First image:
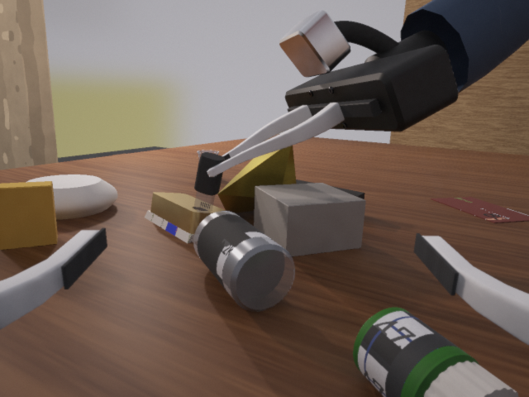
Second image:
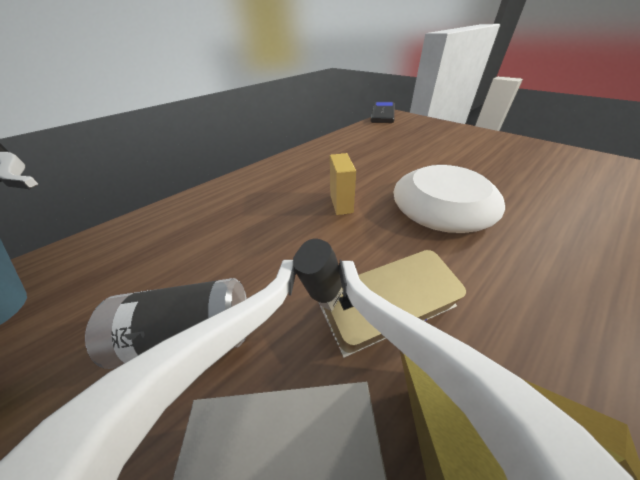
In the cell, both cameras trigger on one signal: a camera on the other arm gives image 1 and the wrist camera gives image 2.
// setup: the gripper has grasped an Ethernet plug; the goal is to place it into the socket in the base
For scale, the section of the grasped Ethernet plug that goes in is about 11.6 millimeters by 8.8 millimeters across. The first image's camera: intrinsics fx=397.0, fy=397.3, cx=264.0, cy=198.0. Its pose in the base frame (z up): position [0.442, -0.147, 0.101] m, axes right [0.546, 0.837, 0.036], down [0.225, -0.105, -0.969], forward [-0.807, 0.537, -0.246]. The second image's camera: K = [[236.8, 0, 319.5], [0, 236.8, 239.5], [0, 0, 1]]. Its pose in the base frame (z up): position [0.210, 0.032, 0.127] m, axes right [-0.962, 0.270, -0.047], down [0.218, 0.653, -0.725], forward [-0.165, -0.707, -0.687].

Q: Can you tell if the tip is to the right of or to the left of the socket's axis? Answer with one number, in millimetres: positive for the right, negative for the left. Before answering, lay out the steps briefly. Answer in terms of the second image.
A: Tip at (332, 298), socket at (351, 300)
Gap along the axis ≈ 1.5 mm
Pushed straight in, it lands at (331, 300)
Its miss has a component of 19.0 px to the left
Scale that way ≈ 1.96 px/mm
Offset = 19.0 / 1.96 = 9.7 mm
So: -9.7
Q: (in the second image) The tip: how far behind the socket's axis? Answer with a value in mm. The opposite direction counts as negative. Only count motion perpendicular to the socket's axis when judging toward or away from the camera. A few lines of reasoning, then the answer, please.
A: The second image: tip at (332, 298), socket at (351, 300)
The first image: tip at (202, 209), socket at (200, 208)
Let g be the gap along the axis, d the offset away from the second image's camera, and s the offset to the right in the second image
s ≈ -9.7 mm
In the second image it looks -2.5 mm out along the axis: 0.42 g + 0.9 d + 0.08 s = -2.5
In the first image it looks -0.3 mm out along the axis: 0.98 g + 0.01 d + 0.19 s = -0.3
Solving: g = 1.6 mm, d = -2.7 mm
So: -2.7
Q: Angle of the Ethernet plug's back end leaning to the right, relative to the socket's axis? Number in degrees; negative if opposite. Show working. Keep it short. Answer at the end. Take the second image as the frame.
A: Tip at (332, 298)
30 mm back along its center line: (318, 269)
If it were straight, that would be at (336, 268)
The difference has a component of 17.3 px to the left
At about 2.42 px/mm, that's 17.3 / 2.42 = 7.1 mm
Its back end leans asin(7.1 / 30) = 14° that way, so its tip points to the right
So: -14
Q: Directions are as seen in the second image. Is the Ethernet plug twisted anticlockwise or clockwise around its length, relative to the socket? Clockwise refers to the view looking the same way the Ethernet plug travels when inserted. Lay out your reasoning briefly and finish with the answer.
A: Across its tip, its midline runs from (326, 308) to (337, 289)
Matched to the socket, that would run from (321, 303) to (342, 293)
So it's rolled about 36° anticlockwise
So: Anticlockwise
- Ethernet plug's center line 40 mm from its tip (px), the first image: (212, 157)
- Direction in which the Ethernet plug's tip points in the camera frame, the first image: [-0.23, 0.90, 0.36]
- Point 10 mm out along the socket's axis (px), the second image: (353, 291)
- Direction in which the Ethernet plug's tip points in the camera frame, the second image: [0.23, 0.60, 0.77]
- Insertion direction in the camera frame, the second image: [-0.02, 0.61, 0.79]
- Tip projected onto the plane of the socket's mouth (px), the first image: (202, 211)
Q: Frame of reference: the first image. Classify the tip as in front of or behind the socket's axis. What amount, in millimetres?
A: In front, 9.8 mm
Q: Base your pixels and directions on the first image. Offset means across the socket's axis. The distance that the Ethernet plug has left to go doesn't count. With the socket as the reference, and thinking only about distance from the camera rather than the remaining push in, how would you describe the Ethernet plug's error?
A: Closer to the camera than the target
